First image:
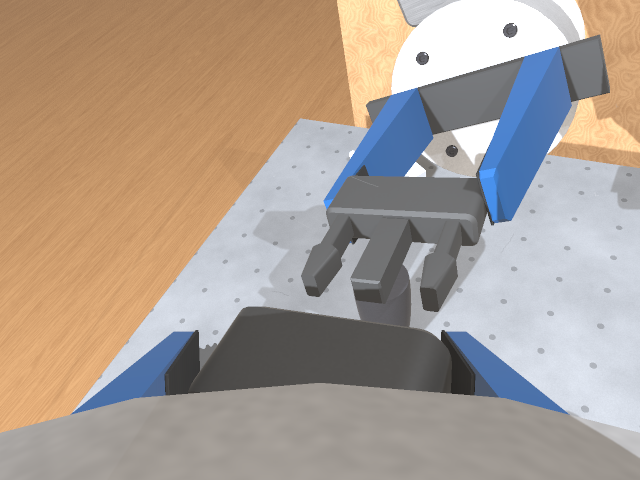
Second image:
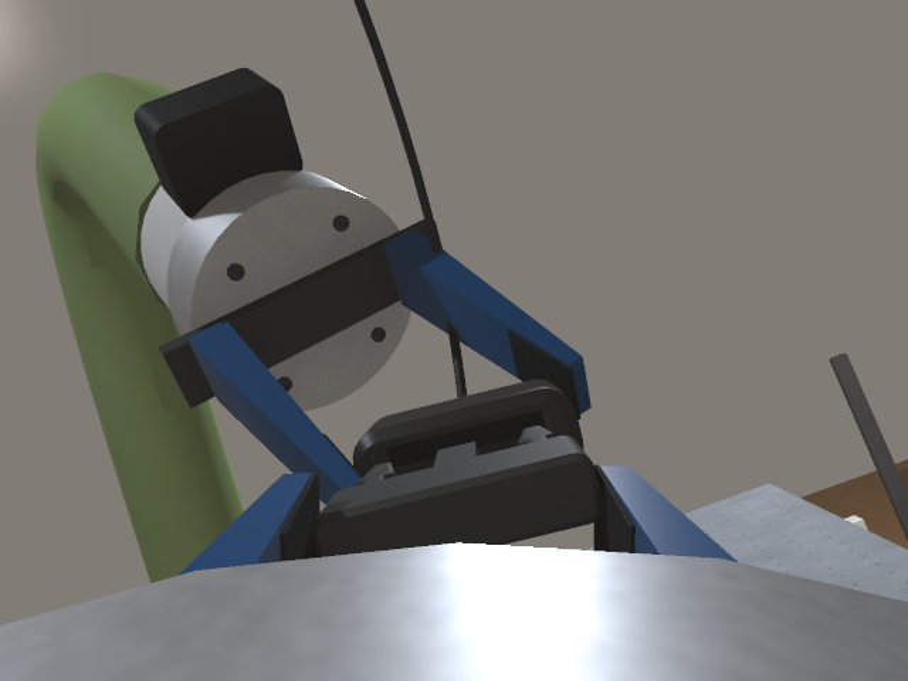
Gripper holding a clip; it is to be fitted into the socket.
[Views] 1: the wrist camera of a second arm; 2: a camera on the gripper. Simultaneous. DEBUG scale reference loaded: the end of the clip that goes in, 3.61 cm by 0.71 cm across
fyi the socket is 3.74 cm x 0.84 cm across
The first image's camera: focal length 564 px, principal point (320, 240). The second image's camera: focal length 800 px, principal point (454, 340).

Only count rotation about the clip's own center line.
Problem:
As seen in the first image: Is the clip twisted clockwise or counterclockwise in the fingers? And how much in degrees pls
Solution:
Clockwise, 13 degrees

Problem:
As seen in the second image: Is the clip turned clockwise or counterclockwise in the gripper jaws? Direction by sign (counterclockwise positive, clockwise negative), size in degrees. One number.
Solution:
13

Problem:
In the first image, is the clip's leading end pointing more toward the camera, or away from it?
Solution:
Toward

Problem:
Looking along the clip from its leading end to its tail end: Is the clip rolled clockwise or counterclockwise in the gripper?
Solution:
Clockwise
